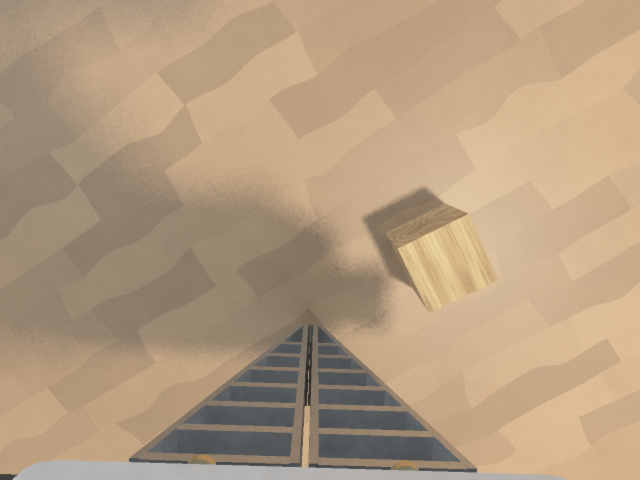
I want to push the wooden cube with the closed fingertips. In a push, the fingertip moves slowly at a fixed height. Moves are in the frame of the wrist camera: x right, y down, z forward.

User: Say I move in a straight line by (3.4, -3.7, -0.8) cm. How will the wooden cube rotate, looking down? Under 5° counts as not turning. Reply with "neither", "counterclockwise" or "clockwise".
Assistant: clockwise

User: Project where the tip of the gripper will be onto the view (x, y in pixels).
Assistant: (407, 241)
